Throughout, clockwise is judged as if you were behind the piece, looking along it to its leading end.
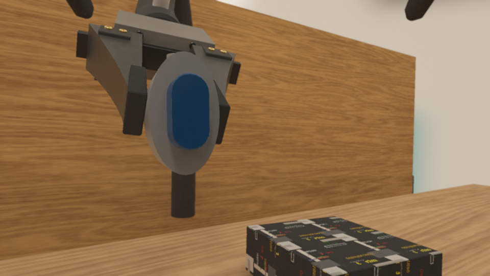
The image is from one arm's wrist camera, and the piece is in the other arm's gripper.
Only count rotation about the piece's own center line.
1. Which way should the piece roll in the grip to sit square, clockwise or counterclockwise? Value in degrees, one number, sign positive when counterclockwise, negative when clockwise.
7
